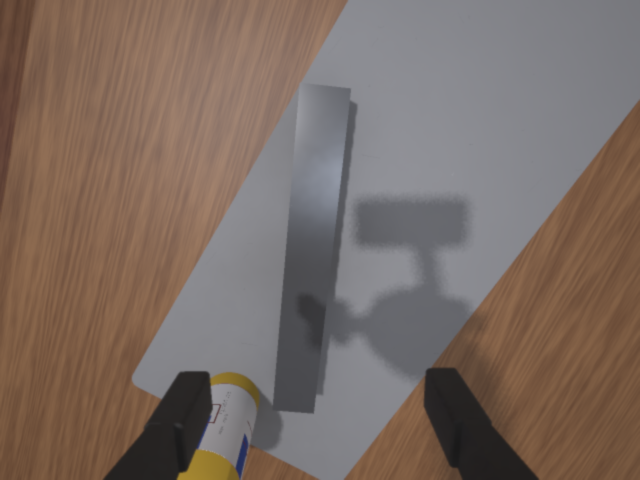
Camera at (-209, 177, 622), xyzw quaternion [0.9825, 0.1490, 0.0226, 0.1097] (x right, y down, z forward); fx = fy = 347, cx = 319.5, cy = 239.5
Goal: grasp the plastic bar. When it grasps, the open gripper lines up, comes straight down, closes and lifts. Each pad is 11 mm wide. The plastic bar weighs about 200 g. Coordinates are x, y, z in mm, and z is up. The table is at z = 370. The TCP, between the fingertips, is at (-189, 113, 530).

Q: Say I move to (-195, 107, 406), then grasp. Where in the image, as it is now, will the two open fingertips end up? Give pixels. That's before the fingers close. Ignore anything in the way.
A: (256, 273) and (354, 272)

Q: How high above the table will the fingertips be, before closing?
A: 36 mm

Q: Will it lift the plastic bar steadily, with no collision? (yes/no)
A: no
